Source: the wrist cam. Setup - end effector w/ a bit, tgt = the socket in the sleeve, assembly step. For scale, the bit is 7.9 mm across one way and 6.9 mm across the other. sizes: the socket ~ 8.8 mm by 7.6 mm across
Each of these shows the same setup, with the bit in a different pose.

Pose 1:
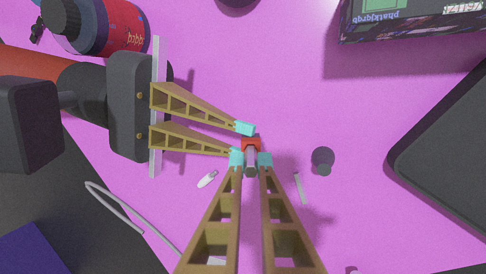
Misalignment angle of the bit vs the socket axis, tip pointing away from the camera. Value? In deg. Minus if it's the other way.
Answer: 0.0
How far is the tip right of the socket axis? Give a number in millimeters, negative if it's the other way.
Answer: 0
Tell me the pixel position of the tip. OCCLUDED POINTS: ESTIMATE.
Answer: (250, 150)
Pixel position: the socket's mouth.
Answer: (250, 150)
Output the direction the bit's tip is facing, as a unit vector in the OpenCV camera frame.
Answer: [0.04, -0.28, 0.96]
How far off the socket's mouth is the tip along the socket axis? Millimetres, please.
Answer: 0 mm

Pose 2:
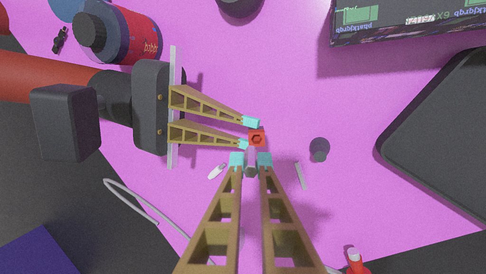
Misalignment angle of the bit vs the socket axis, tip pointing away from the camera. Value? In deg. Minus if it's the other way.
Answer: 0.0
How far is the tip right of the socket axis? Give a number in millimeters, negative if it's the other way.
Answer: -5
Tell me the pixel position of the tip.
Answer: (250, 150)
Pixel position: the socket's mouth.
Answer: (256, 139)
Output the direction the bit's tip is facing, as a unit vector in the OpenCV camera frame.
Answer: [0.04, -0.28, 0.96]
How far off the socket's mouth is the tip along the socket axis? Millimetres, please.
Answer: Can't tell exactly at this size: roughly 17 to 35 mm. A closer look would settle it.

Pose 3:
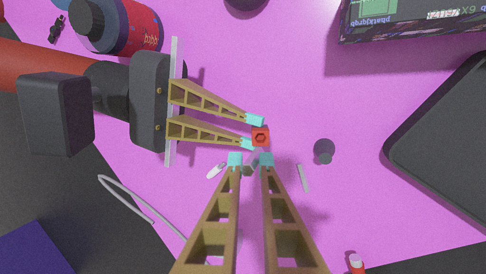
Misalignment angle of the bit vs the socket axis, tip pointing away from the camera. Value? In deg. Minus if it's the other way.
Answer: 4.1
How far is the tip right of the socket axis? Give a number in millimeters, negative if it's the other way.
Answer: -2
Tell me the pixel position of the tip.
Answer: (258, 151)
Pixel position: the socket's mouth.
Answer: (260, 138)
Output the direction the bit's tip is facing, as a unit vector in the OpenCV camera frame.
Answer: [0.25, -0.23, 0.94]
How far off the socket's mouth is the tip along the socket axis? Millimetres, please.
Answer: Can't tell exactly at this size: roughly 9 to 26 mm. A closer look would settle it.

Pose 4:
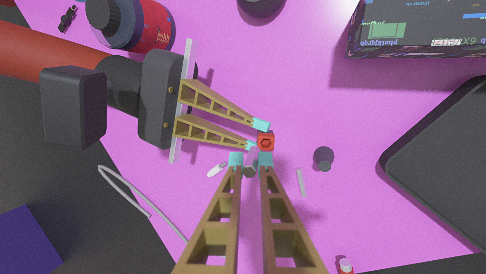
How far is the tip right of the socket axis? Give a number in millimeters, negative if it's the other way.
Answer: -9
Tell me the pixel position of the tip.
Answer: (254, 150)
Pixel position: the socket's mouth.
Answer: (265, 143)
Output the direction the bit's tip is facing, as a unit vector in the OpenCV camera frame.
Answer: [0.14, -0.28, 0.95]
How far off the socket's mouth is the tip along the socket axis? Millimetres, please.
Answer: Can't tell exactly at this size: roughly 14 to 33 mm. A closer look would settle it.

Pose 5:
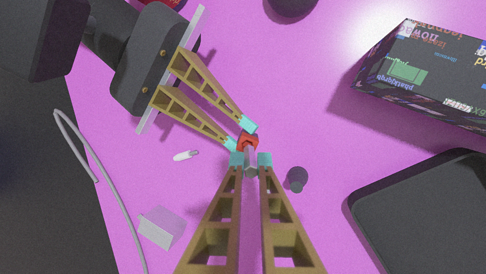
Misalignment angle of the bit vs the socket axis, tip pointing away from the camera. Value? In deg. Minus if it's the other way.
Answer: -0.6
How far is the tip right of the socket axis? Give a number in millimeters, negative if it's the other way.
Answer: 1
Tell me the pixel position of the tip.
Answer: (249, 149)
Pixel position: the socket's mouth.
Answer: (247, 146)
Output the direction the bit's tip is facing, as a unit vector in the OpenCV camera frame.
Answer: [0.00, -0.29, 0.96]
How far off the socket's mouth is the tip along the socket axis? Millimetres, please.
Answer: 11 mm

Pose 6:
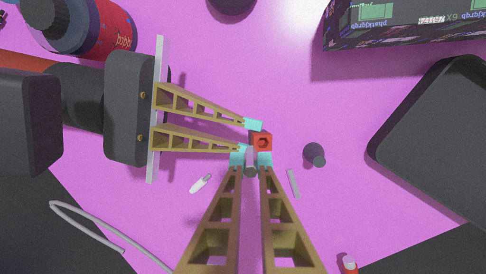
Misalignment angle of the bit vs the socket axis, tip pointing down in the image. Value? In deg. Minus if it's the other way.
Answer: -3.4
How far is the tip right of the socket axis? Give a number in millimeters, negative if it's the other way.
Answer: -11
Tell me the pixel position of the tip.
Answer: (250, 150)
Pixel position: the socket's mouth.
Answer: (263, 143)
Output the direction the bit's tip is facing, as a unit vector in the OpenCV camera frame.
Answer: [0.04, -0.28, 0.96]
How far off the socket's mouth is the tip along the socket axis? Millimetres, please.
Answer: 8 mm
